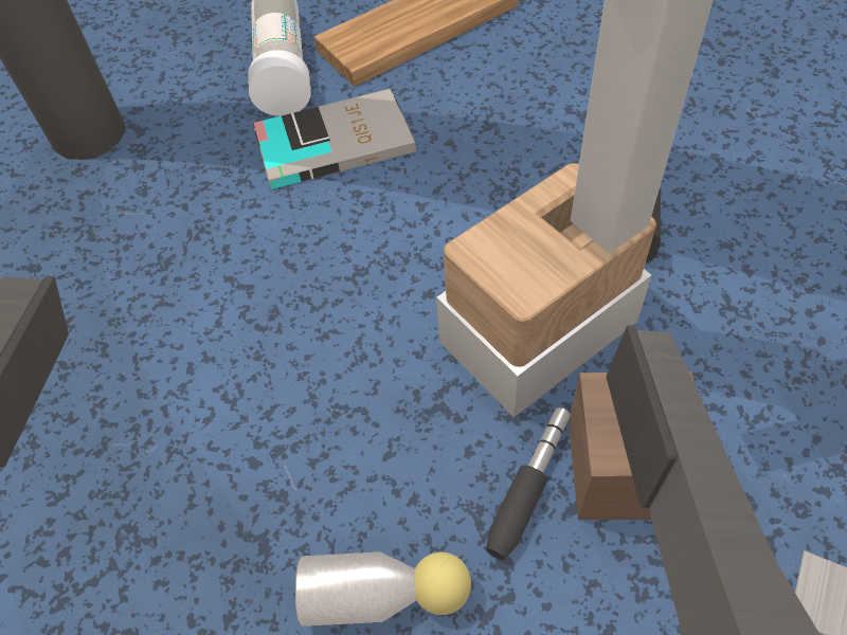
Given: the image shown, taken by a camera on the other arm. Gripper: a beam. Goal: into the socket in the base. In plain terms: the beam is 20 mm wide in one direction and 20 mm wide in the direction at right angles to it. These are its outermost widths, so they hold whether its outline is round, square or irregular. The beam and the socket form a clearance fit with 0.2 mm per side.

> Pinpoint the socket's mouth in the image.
[580, 215]
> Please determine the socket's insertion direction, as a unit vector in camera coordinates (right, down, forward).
[0.06, 0.57, 0.82]
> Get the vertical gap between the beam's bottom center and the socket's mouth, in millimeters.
11
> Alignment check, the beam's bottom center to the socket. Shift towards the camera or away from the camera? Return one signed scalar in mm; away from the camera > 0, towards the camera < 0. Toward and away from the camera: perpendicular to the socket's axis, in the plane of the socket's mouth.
11
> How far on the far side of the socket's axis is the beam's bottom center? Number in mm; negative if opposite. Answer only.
-11
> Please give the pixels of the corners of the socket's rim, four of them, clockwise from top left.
[541, 213], [580, 187], [620, 217], [580, 245]
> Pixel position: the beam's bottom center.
[609, 222]
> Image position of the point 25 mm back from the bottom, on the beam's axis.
[620, 171]
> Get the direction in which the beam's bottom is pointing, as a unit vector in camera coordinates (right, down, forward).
[0.06, 0.56, 0.83]
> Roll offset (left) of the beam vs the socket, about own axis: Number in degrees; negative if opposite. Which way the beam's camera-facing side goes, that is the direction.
1.3
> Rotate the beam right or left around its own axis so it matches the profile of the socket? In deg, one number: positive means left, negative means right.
-1.3
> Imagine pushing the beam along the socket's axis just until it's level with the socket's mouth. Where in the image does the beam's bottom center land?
[605, 242]
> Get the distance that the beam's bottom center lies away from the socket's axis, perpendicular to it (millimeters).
15
